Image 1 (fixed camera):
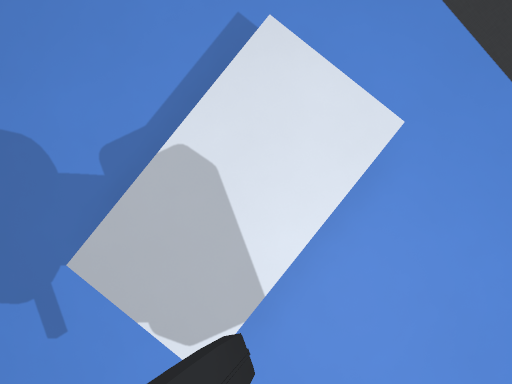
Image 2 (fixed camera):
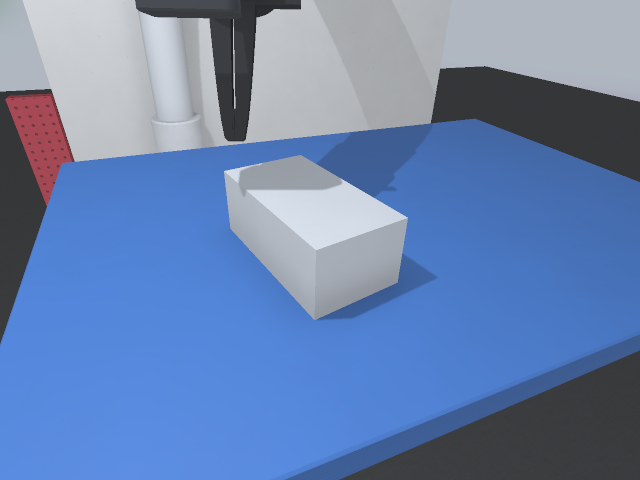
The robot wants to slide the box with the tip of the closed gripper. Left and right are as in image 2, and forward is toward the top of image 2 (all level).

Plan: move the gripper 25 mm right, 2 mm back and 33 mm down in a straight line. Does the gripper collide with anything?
No.
